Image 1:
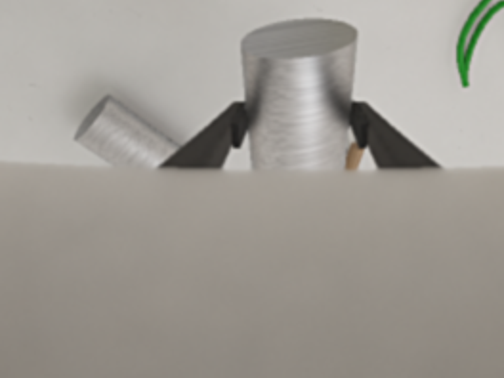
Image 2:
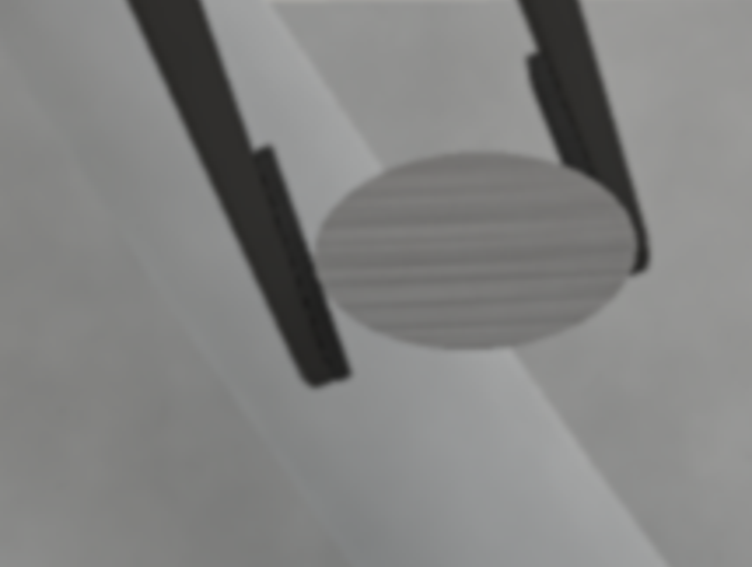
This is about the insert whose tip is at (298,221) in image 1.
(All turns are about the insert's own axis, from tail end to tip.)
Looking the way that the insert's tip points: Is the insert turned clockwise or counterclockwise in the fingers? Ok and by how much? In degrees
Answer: 17° counterclockwise
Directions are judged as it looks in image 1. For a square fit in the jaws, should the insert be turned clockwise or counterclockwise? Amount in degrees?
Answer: 17° clockwise
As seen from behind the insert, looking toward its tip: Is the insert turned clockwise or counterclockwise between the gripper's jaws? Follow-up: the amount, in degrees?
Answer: 17° counterclockwise
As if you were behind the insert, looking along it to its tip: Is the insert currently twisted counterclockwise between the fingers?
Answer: Yes
